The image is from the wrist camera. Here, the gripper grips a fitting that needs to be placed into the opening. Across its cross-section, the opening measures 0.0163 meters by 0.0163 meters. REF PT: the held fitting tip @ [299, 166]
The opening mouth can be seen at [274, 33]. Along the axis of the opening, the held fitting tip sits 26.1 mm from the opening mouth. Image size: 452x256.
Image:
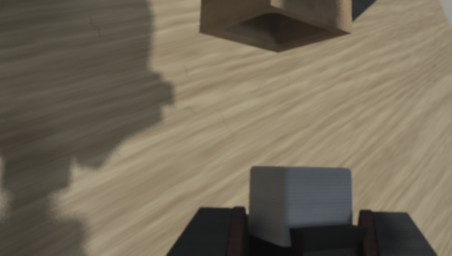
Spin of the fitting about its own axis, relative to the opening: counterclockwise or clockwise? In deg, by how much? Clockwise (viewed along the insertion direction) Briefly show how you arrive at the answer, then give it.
Across its leading end, its midline runs from [266, 166] to [329, 167]
Matched to the opening, that would run from [271, 166] to [323, 167]
So it's rolled about 14° counterclockwise
Answer: counterclockwise, 14°
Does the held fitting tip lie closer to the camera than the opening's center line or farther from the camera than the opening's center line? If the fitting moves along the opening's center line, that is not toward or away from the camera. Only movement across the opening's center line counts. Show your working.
Leading end at [299, 166], opening at [274, 33]
Gap along the axis ≈ 26.1 mm
Pushed straight in, it lands at [299, 43]
Its miss has a component of 10.3 px farther from the camera
Scale that way ≈ 1.38 px/mm
Offset = 10.3 / 1.38 = 7.5 mm
Answer: farther
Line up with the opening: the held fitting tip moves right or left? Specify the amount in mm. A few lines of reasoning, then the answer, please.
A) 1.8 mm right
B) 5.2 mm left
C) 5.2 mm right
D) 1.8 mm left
Leading end at [299, 166], opening at [274, 33]
Gap along the axis ≈ 26.1 mm
Pushed straight in, it lands at [299, 43]
Its miss has a component of 24.9 px right
Scale that way ≈ 4.77 px/mm
Offset = 24.9 / 4.77 = 5.2 mm
Answer: B
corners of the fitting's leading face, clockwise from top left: [250, 165], [309, 166], [351, 168], [285, 167]
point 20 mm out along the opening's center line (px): [272, 133]
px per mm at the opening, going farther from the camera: 1.5
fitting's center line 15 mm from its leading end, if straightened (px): [298, 245]
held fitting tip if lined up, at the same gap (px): [272, 166]
